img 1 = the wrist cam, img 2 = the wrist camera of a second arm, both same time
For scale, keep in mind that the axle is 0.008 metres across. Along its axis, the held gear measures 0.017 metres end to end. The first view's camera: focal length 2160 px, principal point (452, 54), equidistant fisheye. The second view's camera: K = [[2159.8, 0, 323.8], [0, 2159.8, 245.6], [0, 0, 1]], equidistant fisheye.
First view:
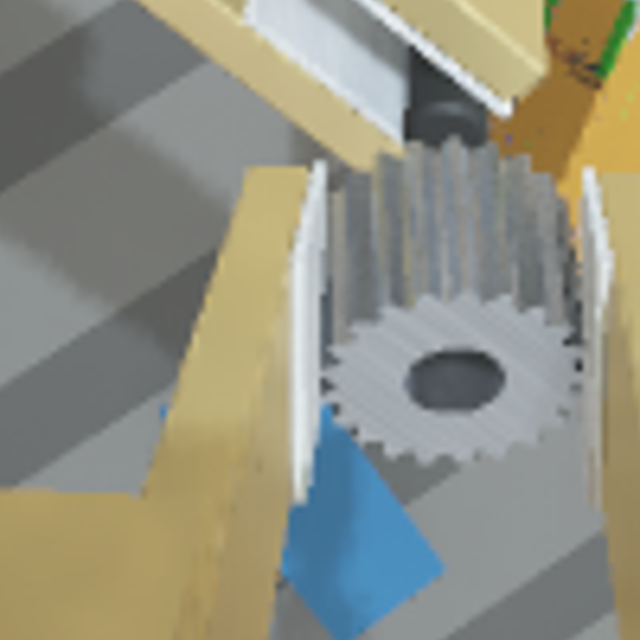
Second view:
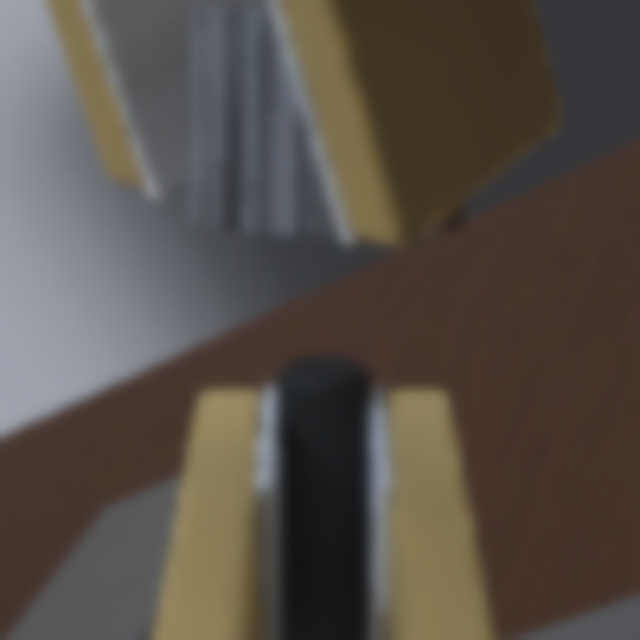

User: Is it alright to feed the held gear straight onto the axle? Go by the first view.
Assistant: Not yet. Tilt the held gear's back end 4.1° to the left and 5.9° toward the viewer, pivoting on its leading end. Then push it straight on.
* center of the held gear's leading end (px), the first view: (443, 229)
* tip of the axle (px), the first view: (446, 141)
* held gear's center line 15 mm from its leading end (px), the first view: (453, 359)
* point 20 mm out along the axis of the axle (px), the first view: (442, 285)
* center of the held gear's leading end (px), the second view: (326, 221)
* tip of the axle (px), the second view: (324, 366)
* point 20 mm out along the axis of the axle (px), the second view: (324, 129)
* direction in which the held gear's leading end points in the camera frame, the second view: [-0.02, 0.99, 0.11]
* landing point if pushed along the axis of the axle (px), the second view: (326, 365)
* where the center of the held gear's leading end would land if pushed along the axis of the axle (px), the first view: (446, 143)
